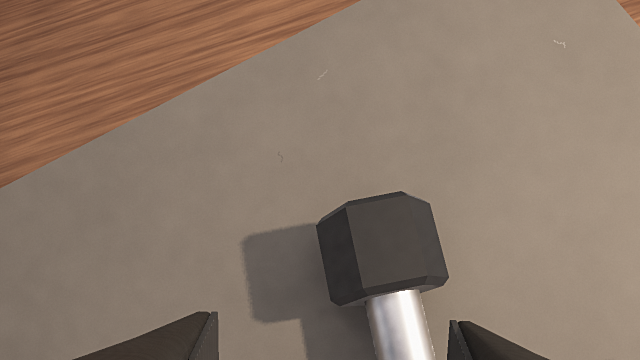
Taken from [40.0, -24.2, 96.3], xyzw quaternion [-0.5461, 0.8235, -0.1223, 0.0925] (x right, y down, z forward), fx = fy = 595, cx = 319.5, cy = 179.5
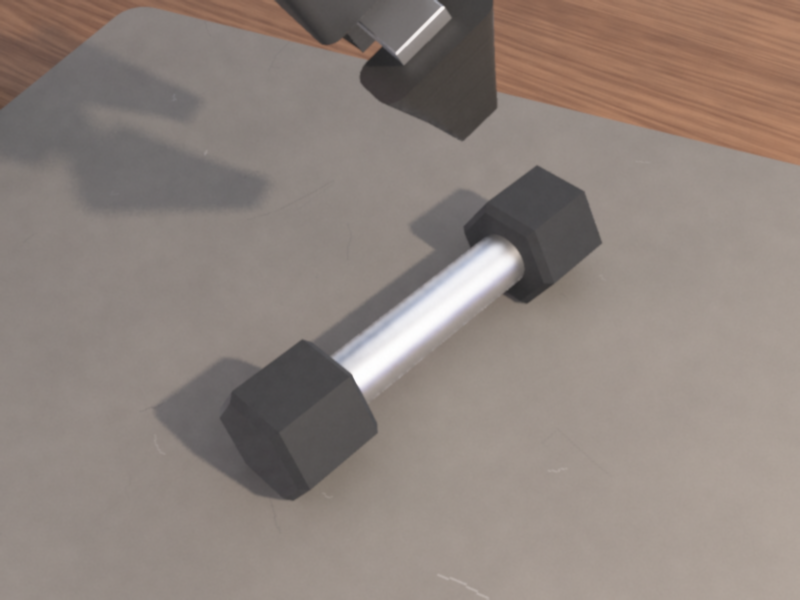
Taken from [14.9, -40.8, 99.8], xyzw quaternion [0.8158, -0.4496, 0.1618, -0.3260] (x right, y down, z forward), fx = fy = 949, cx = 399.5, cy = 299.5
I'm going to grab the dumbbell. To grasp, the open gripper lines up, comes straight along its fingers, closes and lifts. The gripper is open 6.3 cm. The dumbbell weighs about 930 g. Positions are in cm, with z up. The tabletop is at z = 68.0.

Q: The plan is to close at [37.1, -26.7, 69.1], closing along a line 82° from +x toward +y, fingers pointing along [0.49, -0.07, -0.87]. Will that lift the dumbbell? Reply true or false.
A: true
